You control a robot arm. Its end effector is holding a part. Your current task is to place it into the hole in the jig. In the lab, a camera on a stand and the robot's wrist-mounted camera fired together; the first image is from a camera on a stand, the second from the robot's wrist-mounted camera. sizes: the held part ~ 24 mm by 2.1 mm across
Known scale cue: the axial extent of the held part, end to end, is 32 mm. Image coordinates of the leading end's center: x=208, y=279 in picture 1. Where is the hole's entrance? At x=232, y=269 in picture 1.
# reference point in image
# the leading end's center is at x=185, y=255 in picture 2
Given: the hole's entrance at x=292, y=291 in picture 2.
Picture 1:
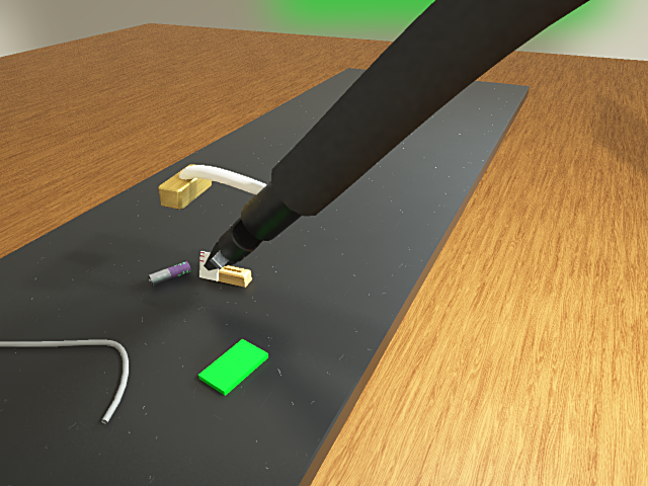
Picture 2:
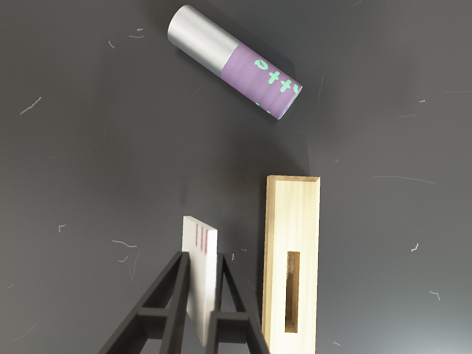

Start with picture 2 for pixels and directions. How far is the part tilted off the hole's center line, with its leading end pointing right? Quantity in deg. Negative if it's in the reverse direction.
-20
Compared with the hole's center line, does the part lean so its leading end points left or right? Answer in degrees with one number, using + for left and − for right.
+20
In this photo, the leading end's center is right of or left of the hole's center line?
left
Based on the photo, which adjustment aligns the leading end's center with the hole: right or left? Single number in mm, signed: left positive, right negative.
-34
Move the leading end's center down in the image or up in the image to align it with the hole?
down
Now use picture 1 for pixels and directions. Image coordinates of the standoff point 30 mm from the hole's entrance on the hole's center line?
x=229, y=249
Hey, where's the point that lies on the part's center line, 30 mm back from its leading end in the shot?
x=209, y=254
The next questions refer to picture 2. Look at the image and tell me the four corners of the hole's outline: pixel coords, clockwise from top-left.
x=286, y=250, x=300, y=251, x=297, y=333, x=284, y=332
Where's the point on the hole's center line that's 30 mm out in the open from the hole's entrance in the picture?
x=312, y=335
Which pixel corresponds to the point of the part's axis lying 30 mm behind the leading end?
x=208, y=284
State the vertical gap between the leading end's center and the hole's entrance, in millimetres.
7 mm
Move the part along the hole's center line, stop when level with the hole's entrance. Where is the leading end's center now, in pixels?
x=189, y=250
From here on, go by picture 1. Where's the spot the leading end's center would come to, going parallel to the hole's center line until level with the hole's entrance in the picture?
x=209, y=283
